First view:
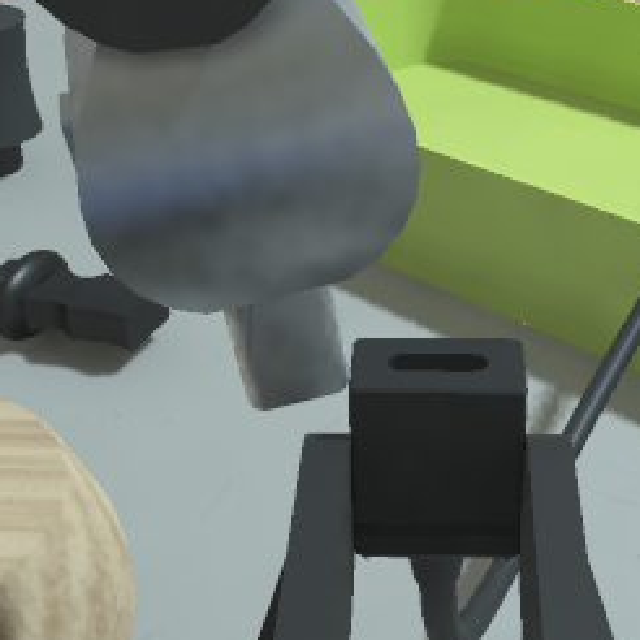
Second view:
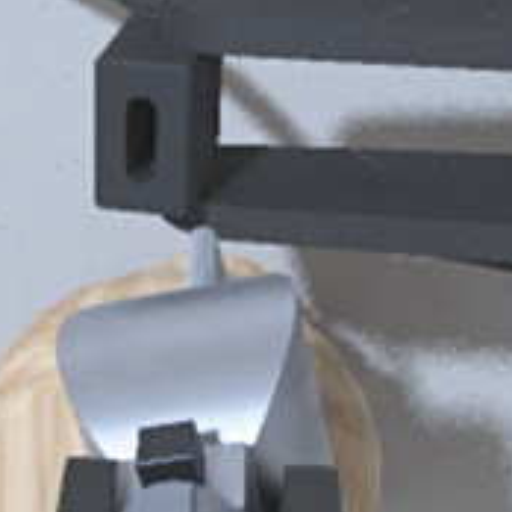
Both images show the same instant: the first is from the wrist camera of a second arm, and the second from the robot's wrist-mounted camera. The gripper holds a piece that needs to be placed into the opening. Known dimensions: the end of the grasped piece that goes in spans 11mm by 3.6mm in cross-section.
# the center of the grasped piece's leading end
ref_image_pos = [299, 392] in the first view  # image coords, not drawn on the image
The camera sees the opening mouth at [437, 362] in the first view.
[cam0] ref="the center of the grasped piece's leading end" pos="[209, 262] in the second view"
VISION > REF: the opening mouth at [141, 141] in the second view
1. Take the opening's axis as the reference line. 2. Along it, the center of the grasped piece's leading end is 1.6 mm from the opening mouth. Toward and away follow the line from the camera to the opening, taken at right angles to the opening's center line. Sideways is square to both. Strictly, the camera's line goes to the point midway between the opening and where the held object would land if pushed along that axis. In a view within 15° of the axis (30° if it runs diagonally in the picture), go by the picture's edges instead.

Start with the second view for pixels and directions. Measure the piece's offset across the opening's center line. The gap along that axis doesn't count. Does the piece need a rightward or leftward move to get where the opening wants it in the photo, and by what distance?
Leftward, 14 mm
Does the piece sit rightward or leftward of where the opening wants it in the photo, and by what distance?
Rightward, 14 mm
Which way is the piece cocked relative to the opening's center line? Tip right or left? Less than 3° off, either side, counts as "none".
left
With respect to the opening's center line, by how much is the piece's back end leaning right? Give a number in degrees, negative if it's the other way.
+12
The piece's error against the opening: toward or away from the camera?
Away
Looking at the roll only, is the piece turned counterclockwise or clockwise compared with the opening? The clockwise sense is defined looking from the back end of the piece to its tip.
counterclockwise
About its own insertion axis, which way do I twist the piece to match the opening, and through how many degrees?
Clockwise, through 14 degrees.
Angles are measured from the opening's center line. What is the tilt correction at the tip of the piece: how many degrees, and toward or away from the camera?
2° away from the camera
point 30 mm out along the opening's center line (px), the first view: [439, 100]
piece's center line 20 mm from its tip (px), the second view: [205, 355]
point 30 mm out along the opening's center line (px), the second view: [79, 241]
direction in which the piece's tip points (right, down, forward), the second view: [0.04, -0.65, 0.76]
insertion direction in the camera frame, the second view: [0.20, -0.54, 0.81]
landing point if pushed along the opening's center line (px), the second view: [211, 257]
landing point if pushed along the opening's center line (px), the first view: [300, 405]
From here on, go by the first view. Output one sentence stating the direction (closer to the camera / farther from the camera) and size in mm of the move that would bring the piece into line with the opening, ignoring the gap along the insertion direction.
Move it 9 mm farther from the camera.
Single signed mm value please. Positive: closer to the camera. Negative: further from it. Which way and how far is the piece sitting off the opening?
9
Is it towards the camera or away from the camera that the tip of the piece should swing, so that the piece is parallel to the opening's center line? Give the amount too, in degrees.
9° towards
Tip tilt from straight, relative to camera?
9° away from the camera.
